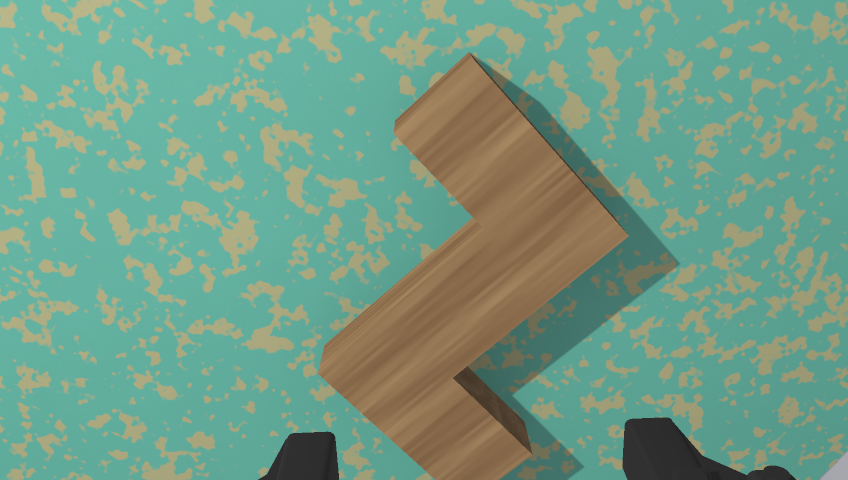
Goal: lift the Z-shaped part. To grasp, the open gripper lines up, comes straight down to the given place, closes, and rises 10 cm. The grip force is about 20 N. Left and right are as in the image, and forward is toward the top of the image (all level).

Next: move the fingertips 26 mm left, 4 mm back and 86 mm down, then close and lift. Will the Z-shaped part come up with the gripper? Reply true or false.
false
